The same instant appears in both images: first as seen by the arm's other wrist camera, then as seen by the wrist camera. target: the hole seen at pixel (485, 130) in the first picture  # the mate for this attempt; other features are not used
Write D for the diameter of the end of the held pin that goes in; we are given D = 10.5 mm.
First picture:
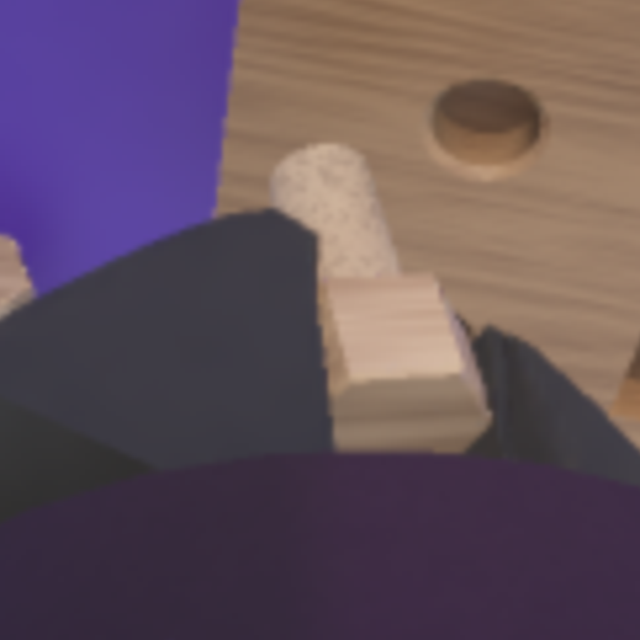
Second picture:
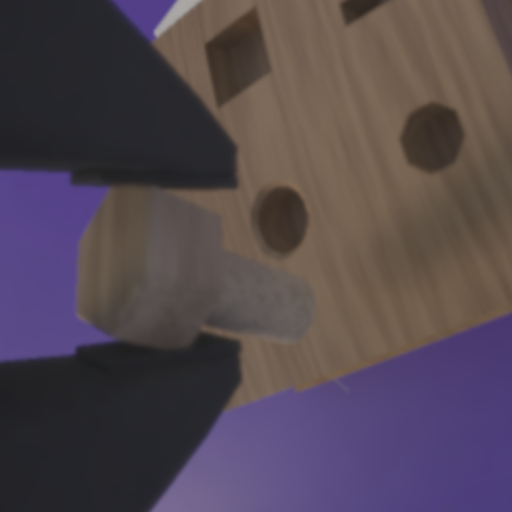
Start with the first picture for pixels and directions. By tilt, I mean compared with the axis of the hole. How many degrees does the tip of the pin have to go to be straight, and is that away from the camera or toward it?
3°, away from the camera
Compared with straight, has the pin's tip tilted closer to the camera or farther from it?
Closer to the camera.
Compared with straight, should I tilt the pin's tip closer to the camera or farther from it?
Farther from the camera.
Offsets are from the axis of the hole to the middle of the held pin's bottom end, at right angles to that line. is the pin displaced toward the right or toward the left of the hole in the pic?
toward the left
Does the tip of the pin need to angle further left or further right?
Further right
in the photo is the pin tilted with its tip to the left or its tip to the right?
left
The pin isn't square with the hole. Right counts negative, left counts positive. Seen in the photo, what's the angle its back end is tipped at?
-18°
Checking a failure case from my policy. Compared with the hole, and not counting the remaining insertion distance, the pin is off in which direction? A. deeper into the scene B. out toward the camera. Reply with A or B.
A
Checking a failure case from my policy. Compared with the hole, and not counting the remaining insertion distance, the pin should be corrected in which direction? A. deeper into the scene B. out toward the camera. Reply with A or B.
B
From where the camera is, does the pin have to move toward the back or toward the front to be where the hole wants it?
front
